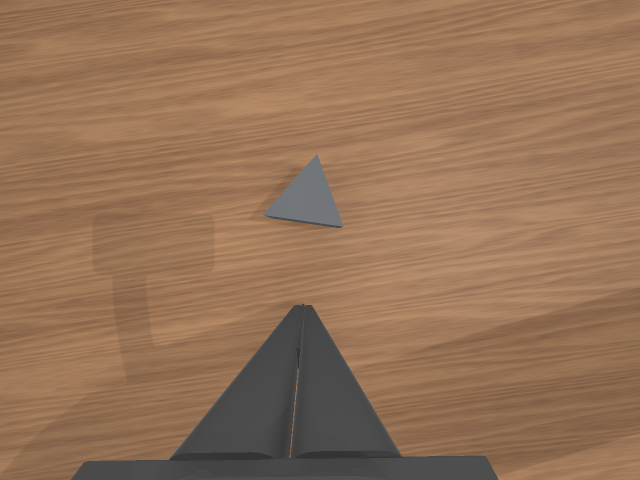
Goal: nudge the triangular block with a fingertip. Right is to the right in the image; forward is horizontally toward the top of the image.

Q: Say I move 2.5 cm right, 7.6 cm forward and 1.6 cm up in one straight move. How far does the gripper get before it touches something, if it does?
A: About 4.3 cm
